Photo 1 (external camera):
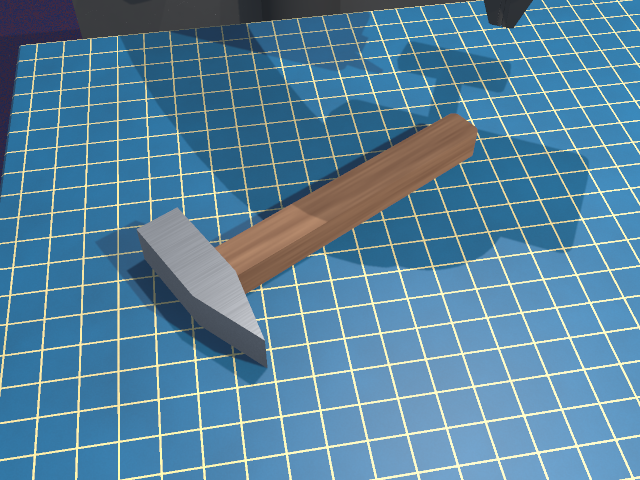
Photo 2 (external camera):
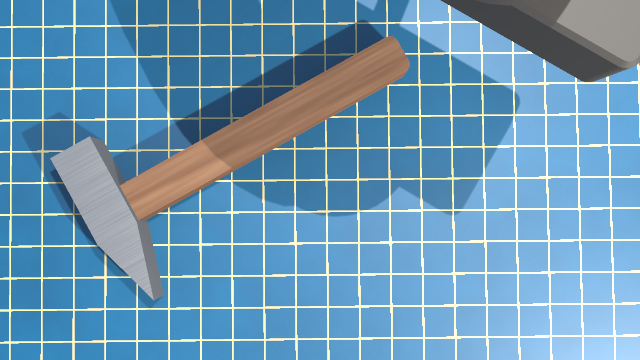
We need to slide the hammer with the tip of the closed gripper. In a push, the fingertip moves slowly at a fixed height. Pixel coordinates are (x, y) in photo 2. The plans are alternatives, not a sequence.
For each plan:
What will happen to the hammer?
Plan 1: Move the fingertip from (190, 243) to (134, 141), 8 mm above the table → It slides, and turns counterclockwise by about 50° (seen from above).
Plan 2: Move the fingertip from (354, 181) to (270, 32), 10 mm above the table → It slides, and turns counterclockwise by about 30° (seen from above).
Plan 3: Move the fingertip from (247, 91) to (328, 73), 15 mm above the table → It slides along with almost no turn.
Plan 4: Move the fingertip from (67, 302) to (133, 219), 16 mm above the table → It slides, and turns counterclockwise by about 20° (seen from above).
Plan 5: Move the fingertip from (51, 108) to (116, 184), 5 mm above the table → It slides along with almost no turn.
